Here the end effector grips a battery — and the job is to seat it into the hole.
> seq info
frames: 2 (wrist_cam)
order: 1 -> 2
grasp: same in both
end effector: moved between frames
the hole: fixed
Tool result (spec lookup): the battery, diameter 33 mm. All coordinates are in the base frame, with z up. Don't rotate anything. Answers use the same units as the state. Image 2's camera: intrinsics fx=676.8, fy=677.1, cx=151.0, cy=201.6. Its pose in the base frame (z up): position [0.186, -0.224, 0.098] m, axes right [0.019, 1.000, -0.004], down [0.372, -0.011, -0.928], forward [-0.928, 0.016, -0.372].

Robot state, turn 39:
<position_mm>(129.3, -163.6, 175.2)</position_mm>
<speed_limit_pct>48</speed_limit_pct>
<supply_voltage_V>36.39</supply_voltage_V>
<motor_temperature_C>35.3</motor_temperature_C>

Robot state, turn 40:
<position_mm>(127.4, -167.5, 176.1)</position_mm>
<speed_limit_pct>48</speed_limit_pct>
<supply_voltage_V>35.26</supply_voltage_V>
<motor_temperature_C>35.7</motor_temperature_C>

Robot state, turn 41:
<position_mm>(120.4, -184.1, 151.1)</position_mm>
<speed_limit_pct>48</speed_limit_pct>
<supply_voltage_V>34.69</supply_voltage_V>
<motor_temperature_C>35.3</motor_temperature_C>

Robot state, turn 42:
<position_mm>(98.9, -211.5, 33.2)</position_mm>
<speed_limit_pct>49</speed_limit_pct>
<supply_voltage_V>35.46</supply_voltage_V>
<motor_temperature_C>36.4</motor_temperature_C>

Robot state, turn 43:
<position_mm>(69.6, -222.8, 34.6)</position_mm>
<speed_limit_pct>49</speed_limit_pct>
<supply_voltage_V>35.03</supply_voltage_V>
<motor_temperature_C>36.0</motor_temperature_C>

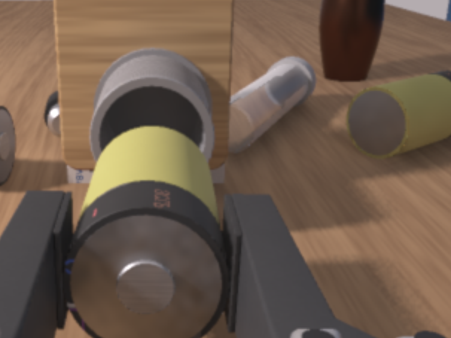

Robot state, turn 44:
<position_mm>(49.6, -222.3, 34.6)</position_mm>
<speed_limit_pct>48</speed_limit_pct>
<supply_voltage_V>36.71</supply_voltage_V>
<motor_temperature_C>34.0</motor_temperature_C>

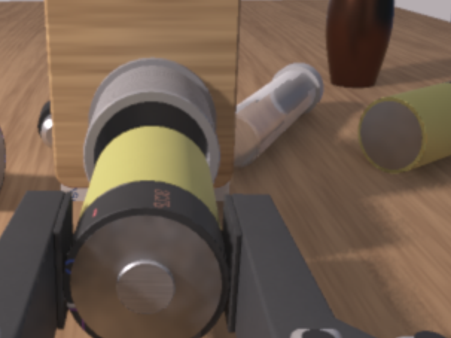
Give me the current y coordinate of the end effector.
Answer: -222.3 mm
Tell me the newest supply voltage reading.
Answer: 36.71 V
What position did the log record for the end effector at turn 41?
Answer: (120.4, -184.1, 151.1)
